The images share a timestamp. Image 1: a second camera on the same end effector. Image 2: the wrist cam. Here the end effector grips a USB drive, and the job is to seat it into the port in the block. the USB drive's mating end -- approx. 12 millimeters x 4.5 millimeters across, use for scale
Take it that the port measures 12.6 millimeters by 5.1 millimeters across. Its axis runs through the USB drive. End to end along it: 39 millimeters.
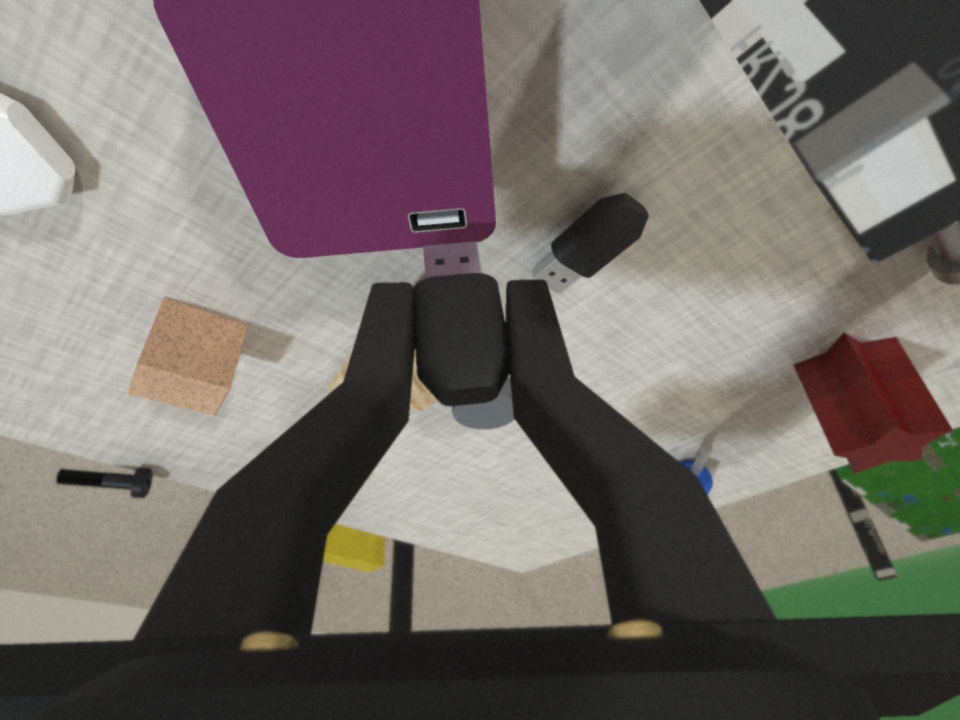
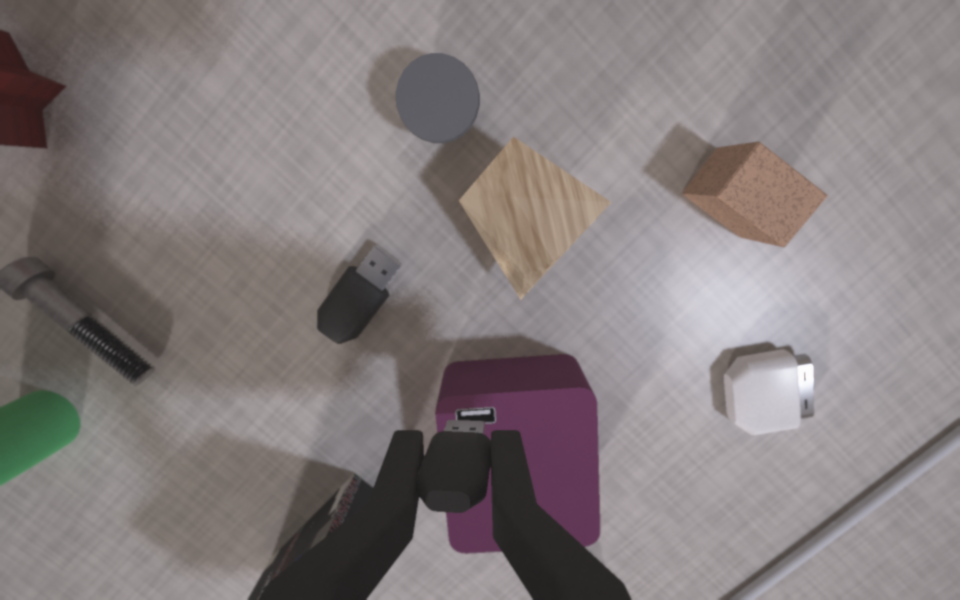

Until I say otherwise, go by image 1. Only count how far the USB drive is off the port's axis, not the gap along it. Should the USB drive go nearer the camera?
Yes

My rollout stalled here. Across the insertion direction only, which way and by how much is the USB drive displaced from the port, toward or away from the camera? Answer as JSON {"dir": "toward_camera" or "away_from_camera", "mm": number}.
{"dir": "away_from_camera", "mm": 0.8}

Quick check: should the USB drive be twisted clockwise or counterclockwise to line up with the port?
counterclockwise

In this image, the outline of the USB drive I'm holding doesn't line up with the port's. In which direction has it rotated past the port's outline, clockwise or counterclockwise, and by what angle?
Clockwise, 5°.

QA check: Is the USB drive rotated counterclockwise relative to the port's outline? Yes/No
No

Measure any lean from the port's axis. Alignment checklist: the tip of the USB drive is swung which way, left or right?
left

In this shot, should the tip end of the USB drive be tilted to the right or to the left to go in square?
It should be tilted to the right.

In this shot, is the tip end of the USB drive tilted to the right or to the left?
It's tilted to the left.

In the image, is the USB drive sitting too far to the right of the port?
Yes

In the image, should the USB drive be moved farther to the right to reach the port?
No
